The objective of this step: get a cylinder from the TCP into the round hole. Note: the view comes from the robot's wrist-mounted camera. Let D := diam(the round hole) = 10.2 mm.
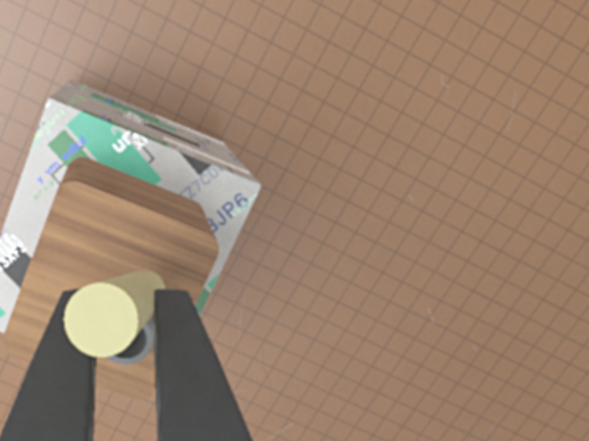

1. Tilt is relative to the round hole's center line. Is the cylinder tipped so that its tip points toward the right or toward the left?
Its tip points toward the right.
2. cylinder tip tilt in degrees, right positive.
6
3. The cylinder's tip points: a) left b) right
b
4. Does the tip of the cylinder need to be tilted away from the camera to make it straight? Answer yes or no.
no
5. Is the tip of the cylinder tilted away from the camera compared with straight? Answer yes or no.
yes
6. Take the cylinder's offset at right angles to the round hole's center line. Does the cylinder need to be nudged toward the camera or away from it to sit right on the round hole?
Away from it
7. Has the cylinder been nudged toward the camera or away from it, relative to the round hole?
Toward it
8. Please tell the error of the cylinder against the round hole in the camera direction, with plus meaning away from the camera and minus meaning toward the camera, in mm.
-13 mm
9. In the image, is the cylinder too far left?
No
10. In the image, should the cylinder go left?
Yes
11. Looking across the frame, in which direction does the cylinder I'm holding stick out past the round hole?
To the right.
